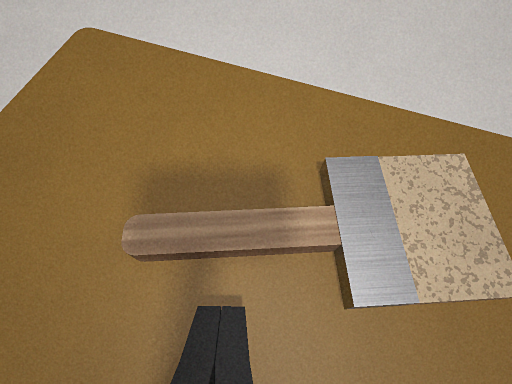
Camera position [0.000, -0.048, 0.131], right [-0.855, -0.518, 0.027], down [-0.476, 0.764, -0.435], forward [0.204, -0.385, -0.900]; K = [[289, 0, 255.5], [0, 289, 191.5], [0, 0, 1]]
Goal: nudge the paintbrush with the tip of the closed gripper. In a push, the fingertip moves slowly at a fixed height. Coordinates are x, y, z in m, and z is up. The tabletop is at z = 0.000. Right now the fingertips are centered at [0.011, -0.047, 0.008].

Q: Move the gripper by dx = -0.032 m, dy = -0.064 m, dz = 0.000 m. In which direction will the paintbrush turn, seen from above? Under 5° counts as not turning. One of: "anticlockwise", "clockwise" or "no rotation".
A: no rotation

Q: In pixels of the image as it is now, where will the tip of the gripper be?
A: [359, 226]

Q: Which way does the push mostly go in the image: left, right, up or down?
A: right

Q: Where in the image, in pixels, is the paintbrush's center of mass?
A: [354, 227]

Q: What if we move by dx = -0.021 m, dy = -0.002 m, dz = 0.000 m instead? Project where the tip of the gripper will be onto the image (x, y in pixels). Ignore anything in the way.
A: [270, 345]

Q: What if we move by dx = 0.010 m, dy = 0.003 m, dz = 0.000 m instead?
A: [196, 312]

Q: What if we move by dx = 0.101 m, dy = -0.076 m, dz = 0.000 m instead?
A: [148, 91]
